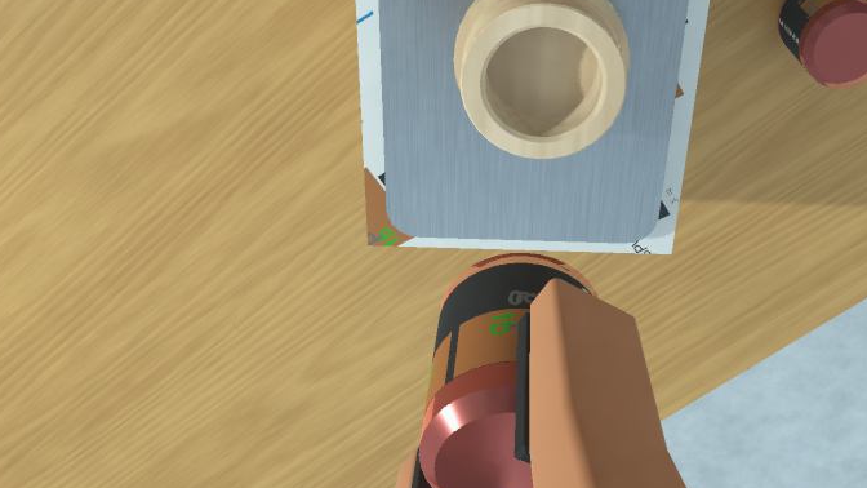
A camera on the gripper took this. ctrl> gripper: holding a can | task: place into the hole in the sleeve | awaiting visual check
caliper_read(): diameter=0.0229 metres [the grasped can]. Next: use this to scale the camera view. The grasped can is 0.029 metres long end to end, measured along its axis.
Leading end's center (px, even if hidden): (521, 309)
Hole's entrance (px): (543, 85)
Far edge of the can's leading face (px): (524, 359)
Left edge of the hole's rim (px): (484, 88)
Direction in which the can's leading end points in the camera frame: [-0.01, -0.50, 0.86]
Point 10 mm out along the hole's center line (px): (545, 105)
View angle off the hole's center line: 22 degrees
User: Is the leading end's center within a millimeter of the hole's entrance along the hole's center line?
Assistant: No
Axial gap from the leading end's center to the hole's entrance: 61.6 mm
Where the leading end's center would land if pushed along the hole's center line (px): (519, 127)
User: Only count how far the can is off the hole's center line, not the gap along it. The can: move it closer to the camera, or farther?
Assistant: Closer
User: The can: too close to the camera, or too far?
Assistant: Too far
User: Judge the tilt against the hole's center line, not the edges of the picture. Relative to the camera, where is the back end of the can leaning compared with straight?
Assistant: Away from the camera
